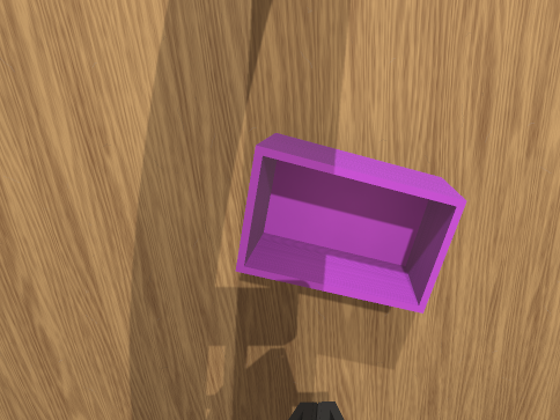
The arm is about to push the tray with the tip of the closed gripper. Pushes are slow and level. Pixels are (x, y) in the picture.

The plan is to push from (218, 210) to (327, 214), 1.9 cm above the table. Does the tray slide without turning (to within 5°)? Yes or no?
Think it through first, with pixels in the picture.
In the picture, it goes mostly right.
The center of mass is at (347, 217).
The push's line passes through the center of mass.
Pushing right, through the center of mass, slides it with almost no turn.
Answer: Yes
